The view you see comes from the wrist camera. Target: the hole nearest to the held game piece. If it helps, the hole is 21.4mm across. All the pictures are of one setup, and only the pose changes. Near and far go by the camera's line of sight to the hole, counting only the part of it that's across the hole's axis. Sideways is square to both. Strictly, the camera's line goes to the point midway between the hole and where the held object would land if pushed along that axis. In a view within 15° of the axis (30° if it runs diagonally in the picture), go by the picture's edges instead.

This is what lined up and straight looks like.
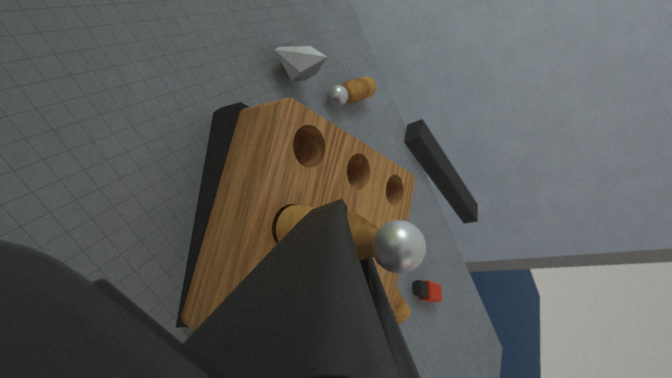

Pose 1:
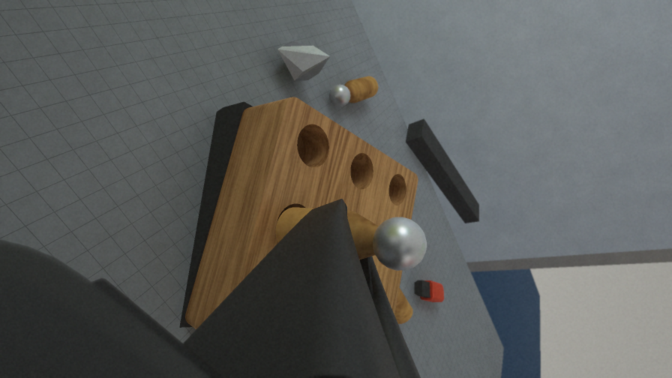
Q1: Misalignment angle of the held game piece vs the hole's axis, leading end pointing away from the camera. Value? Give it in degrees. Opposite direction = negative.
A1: 0
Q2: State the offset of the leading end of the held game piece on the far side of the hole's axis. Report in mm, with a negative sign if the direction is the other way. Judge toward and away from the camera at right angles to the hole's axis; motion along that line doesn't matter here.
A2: -1.1
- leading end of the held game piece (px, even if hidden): (293, 229)
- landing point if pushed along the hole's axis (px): (292, 229)
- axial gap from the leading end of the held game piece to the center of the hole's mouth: 0.5 mm

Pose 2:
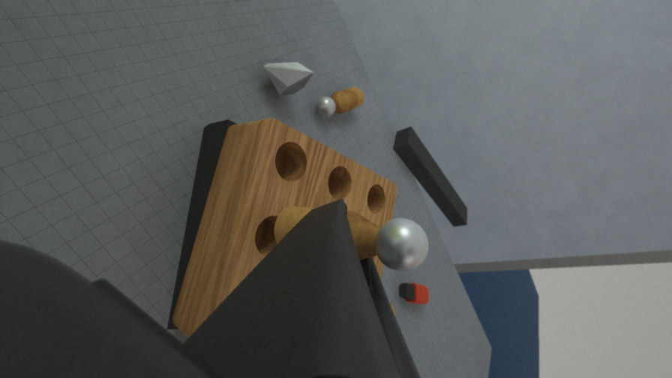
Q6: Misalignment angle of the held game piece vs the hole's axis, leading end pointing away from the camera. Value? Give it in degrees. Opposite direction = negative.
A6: -3
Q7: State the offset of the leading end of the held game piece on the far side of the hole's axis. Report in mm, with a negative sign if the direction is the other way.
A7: -5.1
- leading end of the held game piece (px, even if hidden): (291, 228)
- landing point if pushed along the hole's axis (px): (267, 223)
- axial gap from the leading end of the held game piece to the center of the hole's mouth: 18.8 mm

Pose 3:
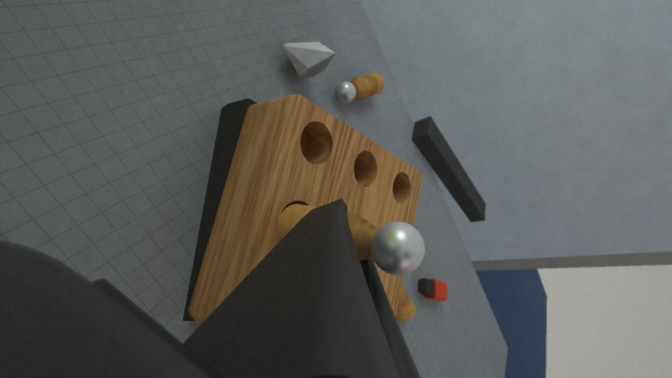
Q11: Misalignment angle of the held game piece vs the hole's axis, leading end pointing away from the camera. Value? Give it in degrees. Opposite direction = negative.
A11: 0
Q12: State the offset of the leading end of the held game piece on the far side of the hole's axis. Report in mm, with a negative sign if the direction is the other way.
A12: -1.3
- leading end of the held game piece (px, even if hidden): (294, 225)
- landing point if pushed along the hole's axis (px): (294, 225)
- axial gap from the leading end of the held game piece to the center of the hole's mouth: 0.1 mm

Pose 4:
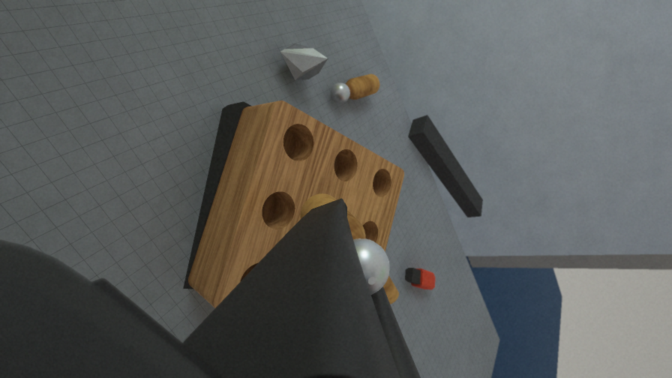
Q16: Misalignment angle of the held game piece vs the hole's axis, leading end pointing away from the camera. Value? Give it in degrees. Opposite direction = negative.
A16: 23
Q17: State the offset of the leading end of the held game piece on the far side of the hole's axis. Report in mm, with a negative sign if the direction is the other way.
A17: 3.3
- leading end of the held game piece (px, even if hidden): (320, 213)
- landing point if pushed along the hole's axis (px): (285, 205)
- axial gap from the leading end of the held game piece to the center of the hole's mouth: 31.3 mm

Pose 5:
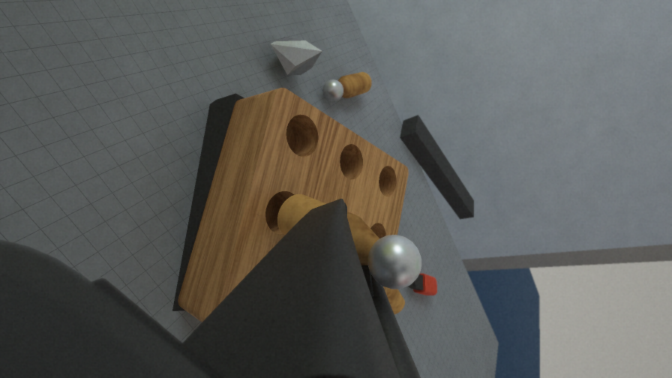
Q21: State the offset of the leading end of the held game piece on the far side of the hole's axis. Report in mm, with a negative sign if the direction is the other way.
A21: 0.2
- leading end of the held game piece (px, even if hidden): (295, 215)
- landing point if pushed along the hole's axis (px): (284, 213)
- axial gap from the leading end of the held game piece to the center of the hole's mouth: 8.6 mm

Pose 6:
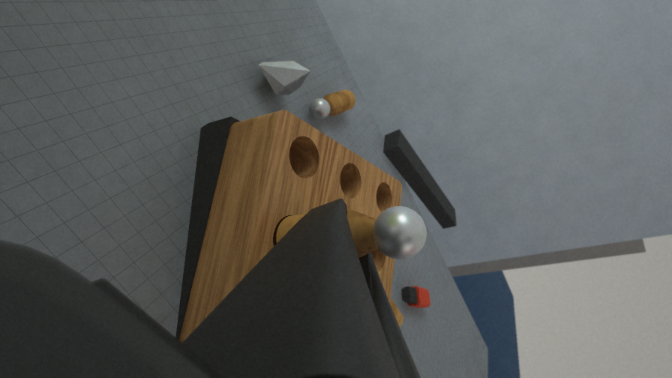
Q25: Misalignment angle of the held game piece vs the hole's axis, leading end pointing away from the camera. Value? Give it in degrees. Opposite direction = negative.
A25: 5
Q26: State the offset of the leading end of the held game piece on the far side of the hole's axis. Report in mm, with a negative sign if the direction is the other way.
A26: -0.2
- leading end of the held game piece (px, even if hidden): (293, 237)
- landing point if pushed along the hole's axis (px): (290, 237)
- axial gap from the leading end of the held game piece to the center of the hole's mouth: 2.2 mm

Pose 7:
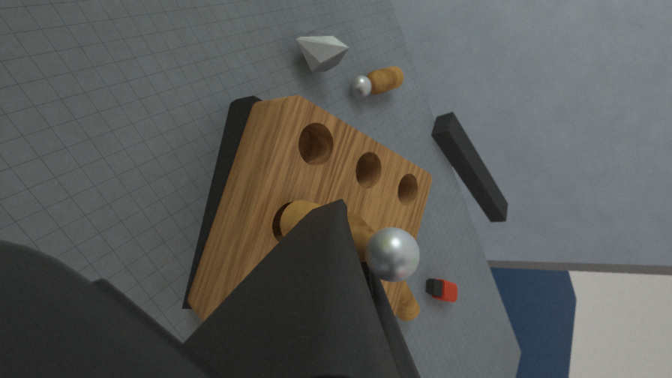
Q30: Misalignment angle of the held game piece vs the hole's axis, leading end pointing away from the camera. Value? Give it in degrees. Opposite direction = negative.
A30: 0
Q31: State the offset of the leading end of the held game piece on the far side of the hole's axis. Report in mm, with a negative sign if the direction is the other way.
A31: 0.9
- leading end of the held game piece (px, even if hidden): (298, 221)
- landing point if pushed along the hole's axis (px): (295, 220)
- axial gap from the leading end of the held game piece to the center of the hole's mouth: 2.9 mm
